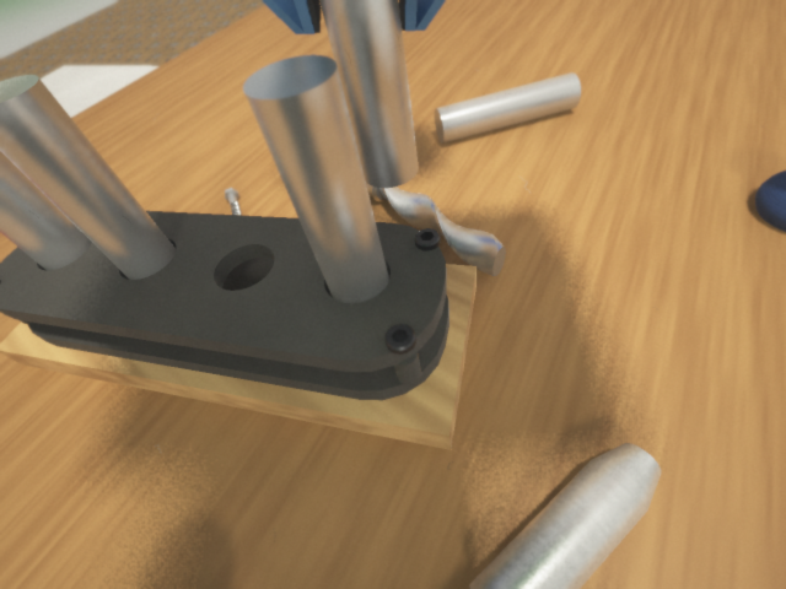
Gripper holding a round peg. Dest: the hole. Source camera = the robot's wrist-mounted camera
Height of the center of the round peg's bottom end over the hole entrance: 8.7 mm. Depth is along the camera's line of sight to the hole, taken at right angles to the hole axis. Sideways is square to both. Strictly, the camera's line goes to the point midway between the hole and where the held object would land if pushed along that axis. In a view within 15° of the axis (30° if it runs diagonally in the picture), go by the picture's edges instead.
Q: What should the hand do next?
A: Move the round peg 39 mm left and 3 mm closer to the camera. Then push it straight in.
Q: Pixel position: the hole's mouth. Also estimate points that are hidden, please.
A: (244, 266)
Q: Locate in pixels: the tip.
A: (390, 170)
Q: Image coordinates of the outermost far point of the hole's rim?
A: (240, 246)
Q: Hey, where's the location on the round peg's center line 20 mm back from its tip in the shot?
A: (373, 79)
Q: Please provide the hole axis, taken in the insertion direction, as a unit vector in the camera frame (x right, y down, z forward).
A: [0.15, 0.62, 0.77]
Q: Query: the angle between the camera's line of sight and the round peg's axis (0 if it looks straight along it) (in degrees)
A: 57
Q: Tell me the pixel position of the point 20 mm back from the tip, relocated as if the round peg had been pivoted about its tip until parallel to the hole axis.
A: (373, 79)
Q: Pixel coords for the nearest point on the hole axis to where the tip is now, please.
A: (226, 238)
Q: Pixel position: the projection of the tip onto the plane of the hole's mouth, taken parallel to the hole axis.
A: (396, 201)
